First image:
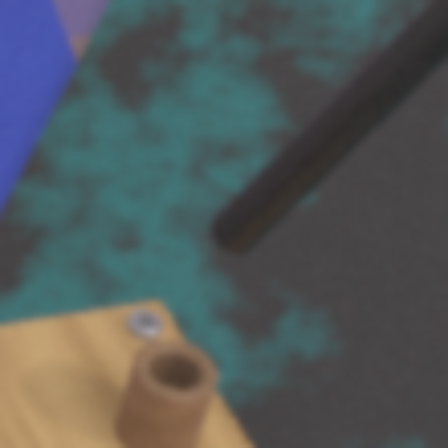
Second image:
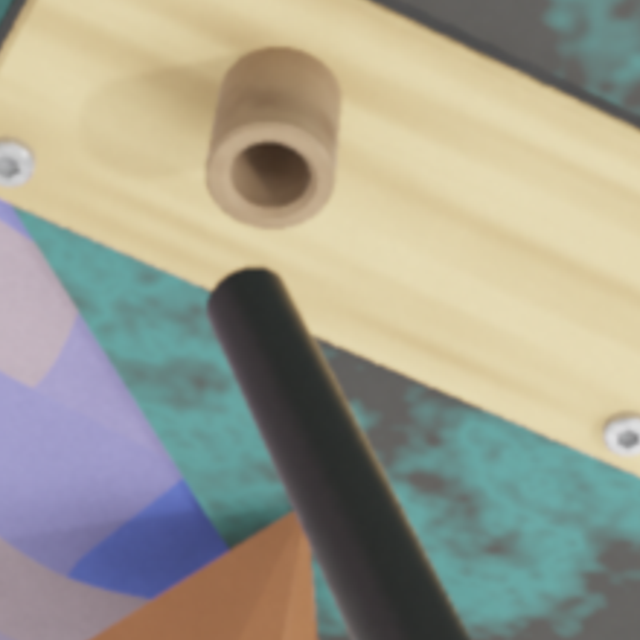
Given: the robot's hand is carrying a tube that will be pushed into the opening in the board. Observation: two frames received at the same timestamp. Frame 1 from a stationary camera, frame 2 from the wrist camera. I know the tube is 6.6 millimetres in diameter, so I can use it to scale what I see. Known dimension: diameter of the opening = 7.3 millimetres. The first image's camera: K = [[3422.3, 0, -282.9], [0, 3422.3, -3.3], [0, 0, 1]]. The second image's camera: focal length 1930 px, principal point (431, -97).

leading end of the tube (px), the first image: (231, 234)
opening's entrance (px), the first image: (176, 367)
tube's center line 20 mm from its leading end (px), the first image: (313, 154)
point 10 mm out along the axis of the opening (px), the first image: (191, 315)
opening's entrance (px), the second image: (269, 179)
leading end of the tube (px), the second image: (247, 301)
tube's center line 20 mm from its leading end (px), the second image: (325, 463)
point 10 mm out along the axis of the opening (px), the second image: (260, 248)
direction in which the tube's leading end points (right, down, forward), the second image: [-0.35, -0.38, 0.85]
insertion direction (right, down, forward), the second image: [0.01, -0.46, 0.89]
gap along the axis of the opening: 22 mm
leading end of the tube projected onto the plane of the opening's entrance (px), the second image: (269, 139)
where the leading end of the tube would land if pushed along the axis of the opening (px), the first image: (194, 353)

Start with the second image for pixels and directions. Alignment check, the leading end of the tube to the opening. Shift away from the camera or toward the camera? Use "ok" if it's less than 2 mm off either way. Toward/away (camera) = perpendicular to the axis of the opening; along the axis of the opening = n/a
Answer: away

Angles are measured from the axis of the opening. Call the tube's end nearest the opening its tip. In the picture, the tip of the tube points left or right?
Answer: left

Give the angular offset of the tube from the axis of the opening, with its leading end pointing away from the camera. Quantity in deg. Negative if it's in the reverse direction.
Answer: 6.3

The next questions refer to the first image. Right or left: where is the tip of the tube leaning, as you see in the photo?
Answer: left

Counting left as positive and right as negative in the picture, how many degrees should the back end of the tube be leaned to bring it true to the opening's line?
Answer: 20.3°
